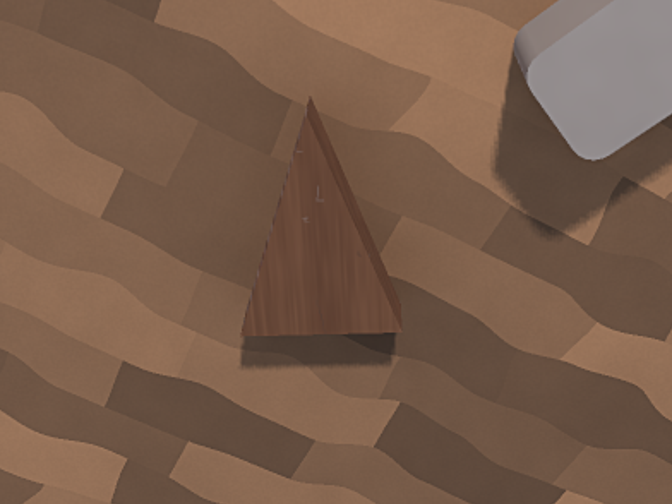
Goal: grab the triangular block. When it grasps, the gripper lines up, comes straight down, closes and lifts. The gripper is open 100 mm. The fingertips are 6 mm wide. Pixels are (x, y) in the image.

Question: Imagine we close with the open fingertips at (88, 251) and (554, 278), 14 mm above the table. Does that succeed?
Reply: No
